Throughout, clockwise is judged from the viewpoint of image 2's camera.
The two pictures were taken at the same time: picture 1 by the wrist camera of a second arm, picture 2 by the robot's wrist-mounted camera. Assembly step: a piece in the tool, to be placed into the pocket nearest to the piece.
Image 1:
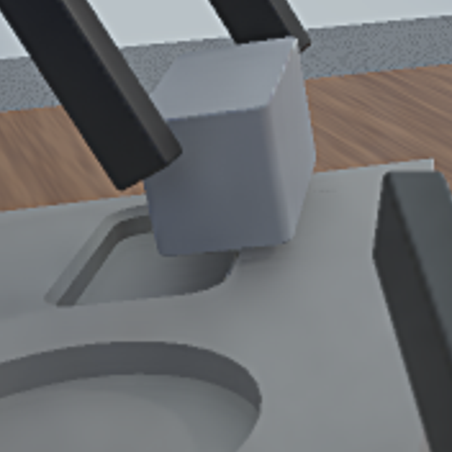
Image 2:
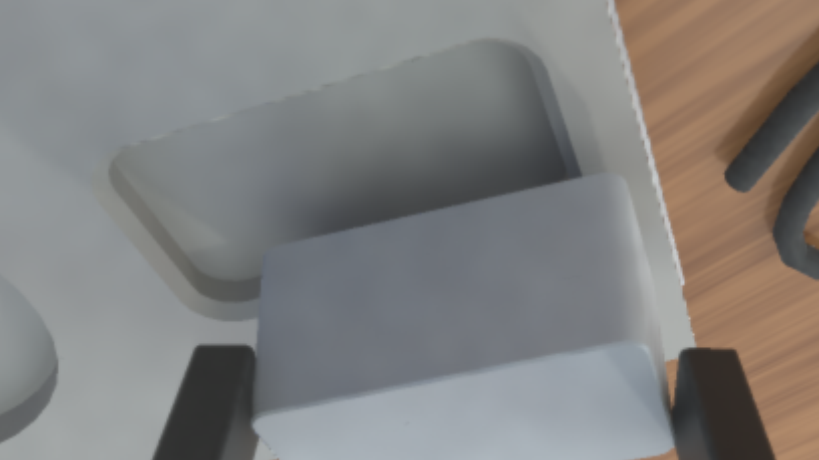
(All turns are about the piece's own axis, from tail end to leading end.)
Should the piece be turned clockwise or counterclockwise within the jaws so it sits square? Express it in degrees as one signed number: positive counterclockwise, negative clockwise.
-17
